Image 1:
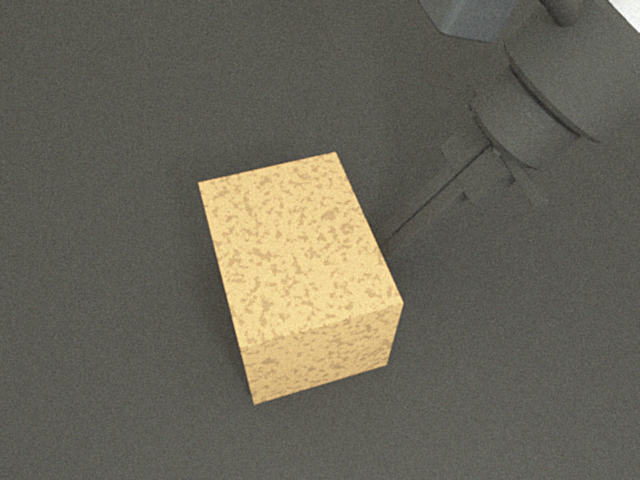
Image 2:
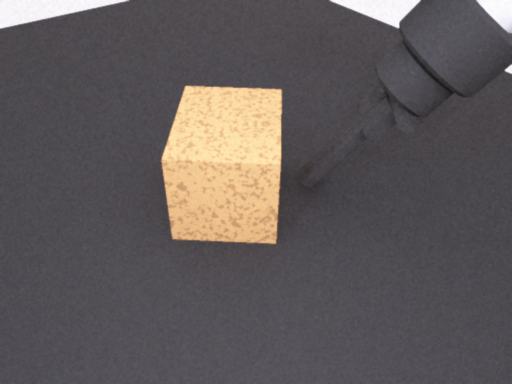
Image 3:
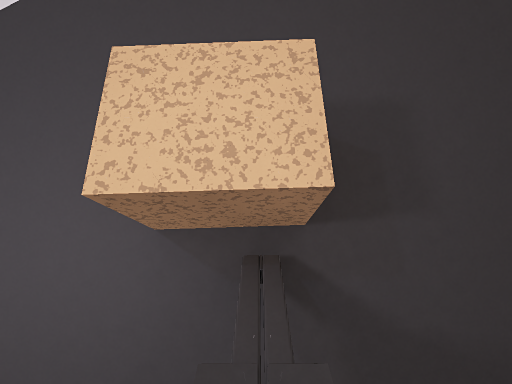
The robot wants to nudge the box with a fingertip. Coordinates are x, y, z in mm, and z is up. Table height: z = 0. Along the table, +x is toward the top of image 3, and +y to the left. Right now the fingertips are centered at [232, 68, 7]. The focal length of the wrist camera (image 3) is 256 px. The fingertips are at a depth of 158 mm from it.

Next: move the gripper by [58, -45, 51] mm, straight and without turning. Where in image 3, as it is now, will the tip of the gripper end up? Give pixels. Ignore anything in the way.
[350, 135]

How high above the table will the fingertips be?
58 mm

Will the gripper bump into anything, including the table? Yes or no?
Yes

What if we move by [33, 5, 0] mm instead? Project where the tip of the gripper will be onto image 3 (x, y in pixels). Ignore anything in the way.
[253, 210]

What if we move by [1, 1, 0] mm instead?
[258, 259]
